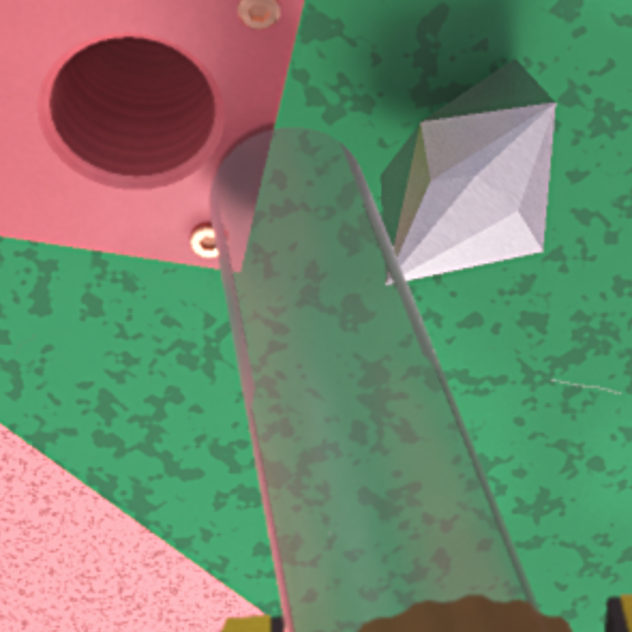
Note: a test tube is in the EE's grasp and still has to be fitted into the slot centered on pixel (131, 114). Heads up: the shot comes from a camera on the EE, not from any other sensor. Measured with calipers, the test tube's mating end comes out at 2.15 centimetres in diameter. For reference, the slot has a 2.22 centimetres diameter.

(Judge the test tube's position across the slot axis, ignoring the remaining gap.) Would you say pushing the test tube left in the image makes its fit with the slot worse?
No
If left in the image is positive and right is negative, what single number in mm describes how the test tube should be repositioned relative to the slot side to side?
+21.7 mm
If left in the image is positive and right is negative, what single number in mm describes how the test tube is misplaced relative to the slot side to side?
-21.7 mm
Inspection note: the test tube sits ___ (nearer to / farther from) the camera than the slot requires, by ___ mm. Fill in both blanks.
Farther from, 9.3 mm
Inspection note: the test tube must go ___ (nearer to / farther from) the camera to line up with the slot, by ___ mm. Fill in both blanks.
Nearer to, 9.3 mm
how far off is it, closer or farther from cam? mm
farther, 9.3 mm
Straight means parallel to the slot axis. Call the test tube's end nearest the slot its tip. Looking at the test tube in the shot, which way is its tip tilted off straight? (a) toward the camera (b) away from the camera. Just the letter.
b
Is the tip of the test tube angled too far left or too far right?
Too far left
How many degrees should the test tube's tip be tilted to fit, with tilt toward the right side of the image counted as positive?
7°
